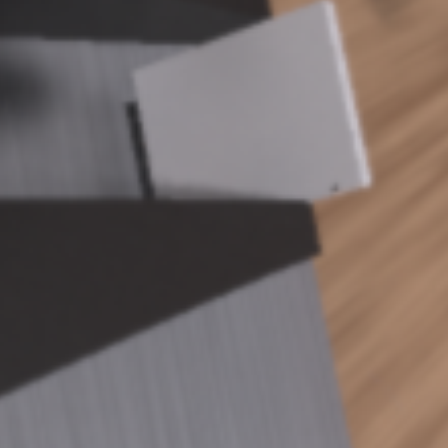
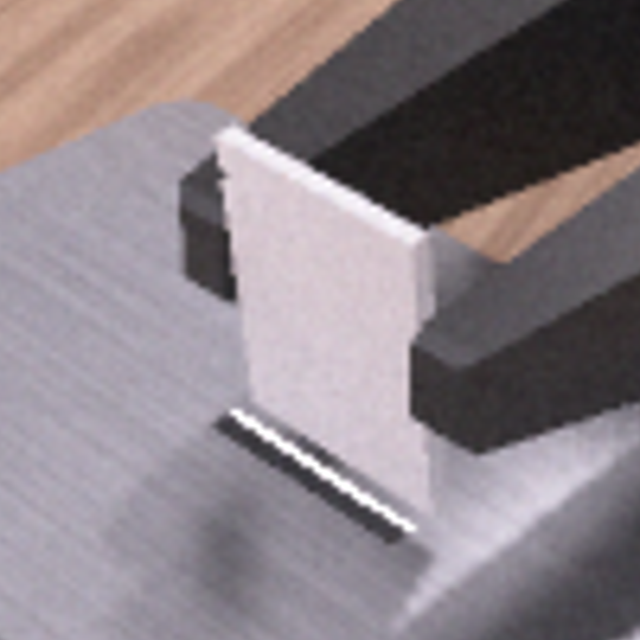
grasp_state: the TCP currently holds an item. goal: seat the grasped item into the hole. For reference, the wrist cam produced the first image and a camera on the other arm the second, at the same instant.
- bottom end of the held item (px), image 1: (151, 155)
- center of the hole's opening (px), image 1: (148, 185)
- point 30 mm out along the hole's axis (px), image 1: (313, 127)
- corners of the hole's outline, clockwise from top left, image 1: (126, 101), (139, 102), (170, 270), (157, 271)
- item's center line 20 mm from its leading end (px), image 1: (269, 116)
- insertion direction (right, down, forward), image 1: [-0.74, 0.25, 0.62]
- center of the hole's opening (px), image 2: (309, 474)
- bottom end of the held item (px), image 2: (348, 454)
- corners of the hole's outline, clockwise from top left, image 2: (213, 423), (233, 412), (410, 528), (390, 541)
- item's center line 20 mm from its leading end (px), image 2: (330, 291)
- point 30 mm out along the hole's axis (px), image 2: (306, 212)
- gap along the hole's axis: 3.4 mm
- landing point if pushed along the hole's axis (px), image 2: (348, 482)
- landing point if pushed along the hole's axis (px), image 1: (134, 161)

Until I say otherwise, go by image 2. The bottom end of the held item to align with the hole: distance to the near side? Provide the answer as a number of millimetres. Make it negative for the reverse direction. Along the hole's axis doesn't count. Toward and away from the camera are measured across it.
-1.2

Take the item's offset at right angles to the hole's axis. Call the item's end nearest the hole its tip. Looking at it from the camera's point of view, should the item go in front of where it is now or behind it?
behind

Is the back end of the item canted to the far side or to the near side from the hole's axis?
near side

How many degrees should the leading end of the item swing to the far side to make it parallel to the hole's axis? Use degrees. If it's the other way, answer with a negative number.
-4

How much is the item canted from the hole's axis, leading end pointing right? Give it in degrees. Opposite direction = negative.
5

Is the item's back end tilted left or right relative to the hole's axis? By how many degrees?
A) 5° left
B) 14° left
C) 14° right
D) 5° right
A

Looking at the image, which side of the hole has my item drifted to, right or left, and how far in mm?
Right, 3.7 mm

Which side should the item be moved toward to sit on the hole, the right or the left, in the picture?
left
